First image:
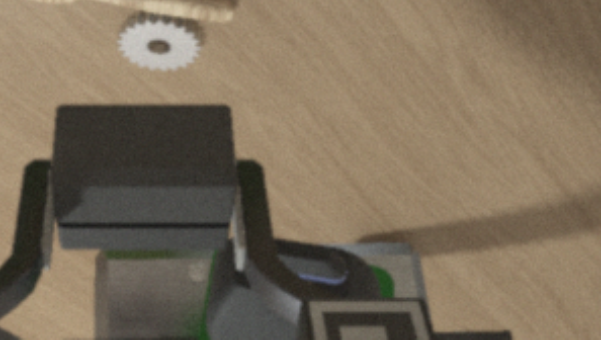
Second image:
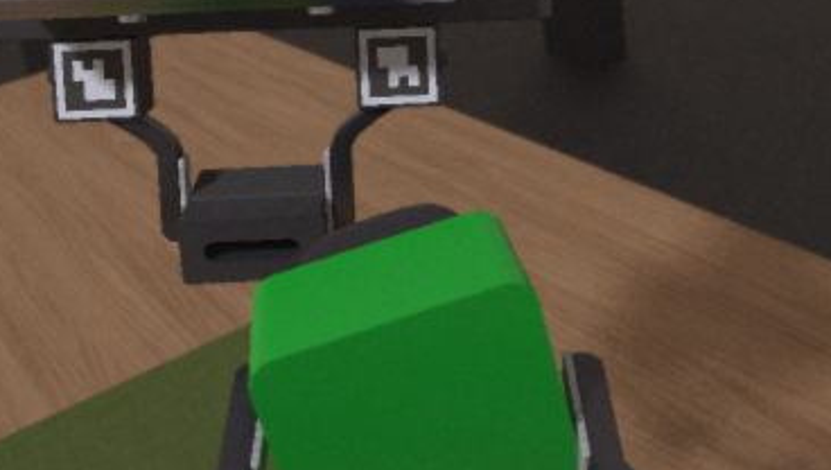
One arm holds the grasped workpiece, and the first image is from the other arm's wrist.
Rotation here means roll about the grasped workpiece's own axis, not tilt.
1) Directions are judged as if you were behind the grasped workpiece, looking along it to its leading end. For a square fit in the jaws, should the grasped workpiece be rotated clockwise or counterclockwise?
clockwise
